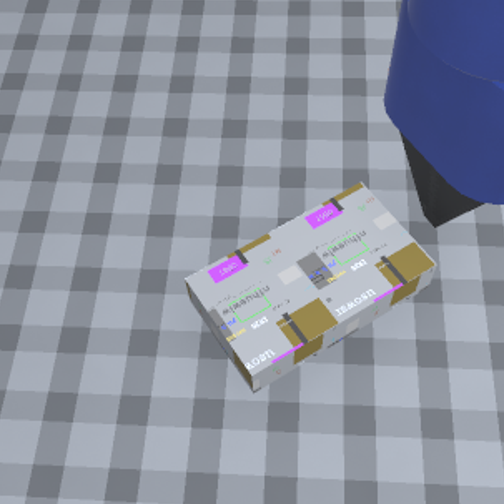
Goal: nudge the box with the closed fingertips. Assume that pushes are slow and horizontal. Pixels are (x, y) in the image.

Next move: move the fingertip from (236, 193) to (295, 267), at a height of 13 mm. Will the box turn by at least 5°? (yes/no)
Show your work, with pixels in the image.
In the image, it goes mostly down.
The center of mass is at (309, 283).
The push's line passes through the center of mass.
Pushing down, through the center of mass, slides it with almost no turn.
Answer: no
